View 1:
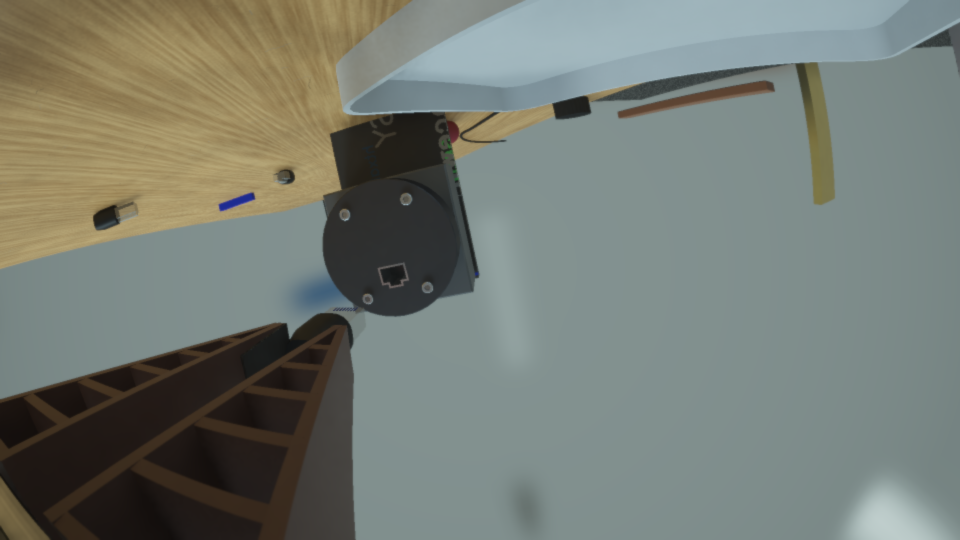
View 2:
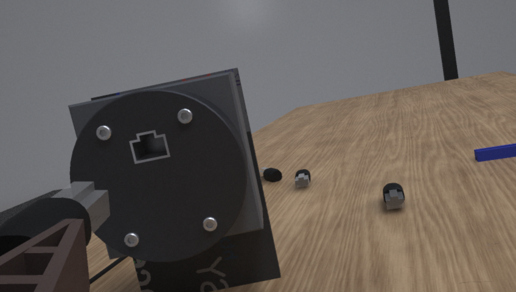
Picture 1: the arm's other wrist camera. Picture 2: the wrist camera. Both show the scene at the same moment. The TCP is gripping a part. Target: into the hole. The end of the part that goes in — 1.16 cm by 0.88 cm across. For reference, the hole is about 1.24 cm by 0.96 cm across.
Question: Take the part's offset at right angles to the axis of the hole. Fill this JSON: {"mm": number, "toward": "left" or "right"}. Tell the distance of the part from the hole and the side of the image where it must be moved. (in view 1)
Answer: {"mm": 1.1, "toward": "left"}
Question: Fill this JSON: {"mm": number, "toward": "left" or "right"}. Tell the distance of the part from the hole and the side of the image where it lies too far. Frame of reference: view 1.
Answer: {"mm": 1.1, "toward": "right"}
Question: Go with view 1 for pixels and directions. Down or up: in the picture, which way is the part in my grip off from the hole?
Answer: up
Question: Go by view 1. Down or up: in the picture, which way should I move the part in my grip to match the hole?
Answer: down
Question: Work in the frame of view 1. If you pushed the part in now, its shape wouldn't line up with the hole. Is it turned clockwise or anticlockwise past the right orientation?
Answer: It's turned clockwise past it.
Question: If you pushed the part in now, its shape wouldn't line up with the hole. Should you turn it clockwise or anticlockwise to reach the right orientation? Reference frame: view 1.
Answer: Turn it anticlockwise.
